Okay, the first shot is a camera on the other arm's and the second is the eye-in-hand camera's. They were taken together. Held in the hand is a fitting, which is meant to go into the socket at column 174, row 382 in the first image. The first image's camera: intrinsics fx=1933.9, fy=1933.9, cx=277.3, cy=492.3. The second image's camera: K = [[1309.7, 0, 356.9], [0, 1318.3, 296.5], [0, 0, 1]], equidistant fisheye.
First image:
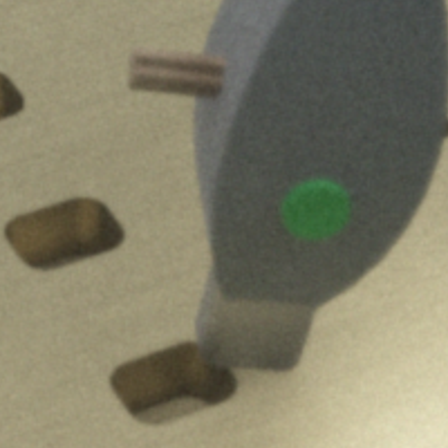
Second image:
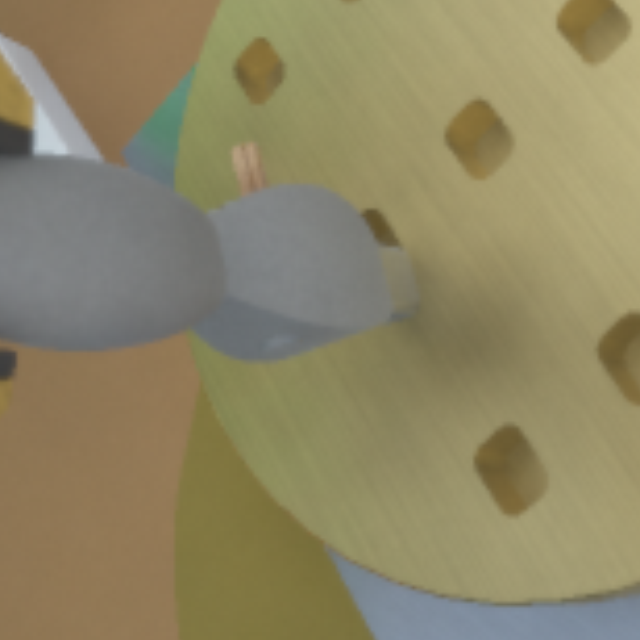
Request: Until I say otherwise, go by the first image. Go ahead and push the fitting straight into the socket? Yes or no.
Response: No. Swing the fitting's back end 8° left and 5° closer to the camera, pivoting on its tip. Turn it 23° counterclockwise, as seen from its back end. Shift the fitting 5 mm left and 4 mm closer to the camera. Then push it straight in.
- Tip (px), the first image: x=246, y=345
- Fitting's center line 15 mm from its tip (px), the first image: x=290, y=198
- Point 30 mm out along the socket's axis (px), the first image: x=194, y=79
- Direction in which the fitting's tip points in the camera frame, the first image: [-0.24, 0.68, 0.69]
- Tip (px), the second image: x=394, y=285
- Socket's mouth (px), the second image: x=371, y=248
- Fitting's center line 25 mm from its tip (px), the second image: x=273, y=273
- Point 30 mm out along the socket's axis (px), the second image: x=202, y=190
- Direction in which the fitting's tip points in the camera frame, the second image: [0.52, 0.04, 0.85]
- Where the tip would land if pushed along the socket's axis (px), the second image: x=398, y=286
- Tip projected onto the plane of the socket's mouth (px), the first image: x=245, y=352
